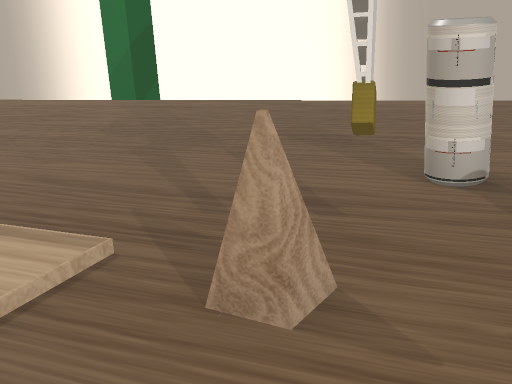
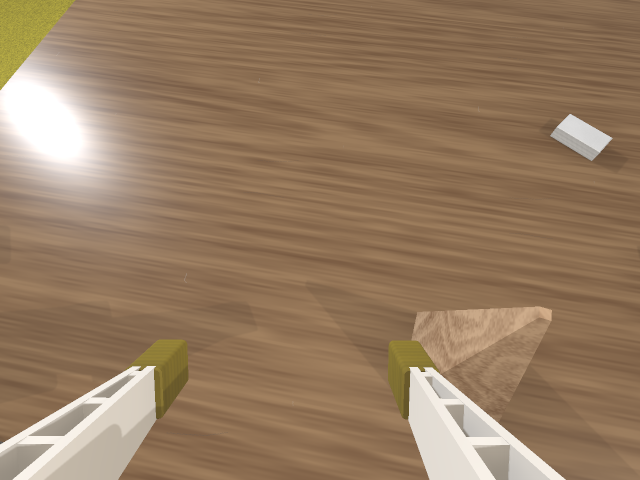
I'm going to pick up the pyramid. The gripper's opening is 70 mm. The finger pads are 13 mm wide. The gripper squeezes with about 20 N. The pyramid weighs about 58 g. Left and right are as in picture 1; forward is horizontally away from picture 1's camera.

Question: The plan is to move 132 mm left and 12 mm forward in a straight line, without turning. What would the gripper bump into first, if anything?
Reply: The pyramid
